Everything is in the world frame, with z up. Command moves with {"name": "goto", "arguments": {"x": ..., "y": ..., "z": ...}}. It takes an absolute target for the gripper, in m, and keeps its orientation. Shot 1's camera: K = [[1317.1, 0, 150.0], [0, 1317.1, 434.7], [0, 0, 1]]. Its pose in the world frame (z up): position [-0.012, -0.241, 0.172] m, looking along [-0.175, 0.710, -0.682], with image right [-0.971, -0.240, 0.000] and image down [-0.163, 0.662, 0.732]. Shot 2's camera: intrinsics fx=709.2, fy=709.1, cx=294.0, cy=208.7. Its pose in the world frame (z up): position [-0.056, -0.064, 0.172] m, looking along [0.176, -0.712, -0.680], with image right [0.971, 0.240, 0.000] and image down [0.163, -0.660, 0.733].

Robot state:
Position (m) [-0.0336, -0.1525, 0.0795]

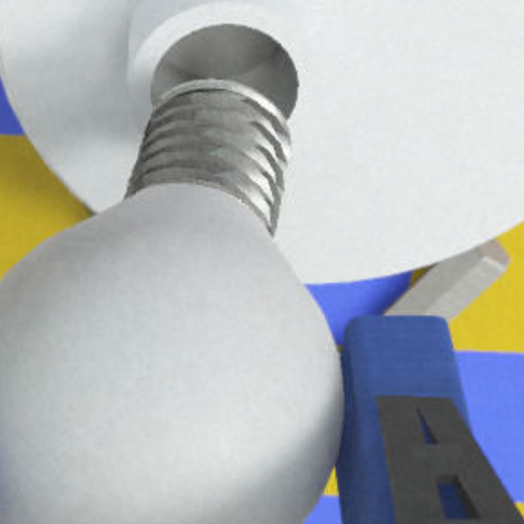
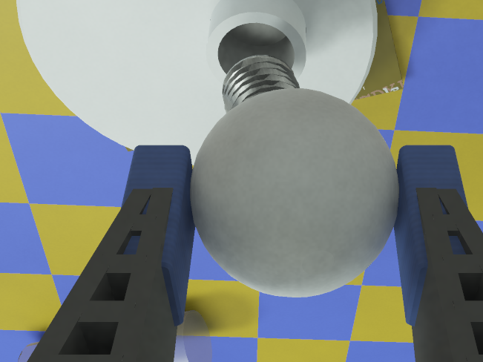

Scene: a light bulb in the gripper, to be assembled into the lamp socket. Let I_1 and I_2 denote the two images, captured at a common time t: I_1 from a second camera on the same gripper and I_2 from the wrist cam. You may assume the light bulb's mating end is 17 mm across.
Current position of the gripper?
[-0.0336, -0.1525, 0.0795]
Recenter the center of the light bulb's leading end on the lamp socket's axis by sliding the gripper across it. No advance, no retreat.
{"name": "goto", "arguments": {"x": -0.0347, "y": -0.1518, "z": 0.0795}}
